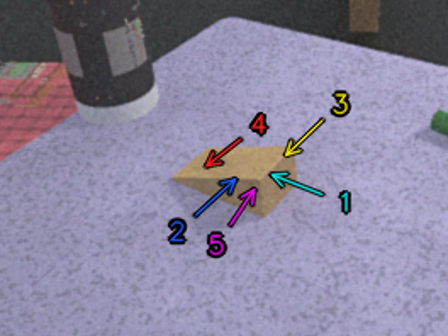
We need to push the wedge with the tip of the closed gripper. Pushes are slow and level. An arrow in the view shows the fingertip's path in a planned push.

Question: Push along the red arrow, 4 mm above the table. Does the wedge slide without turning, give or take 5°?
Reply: No
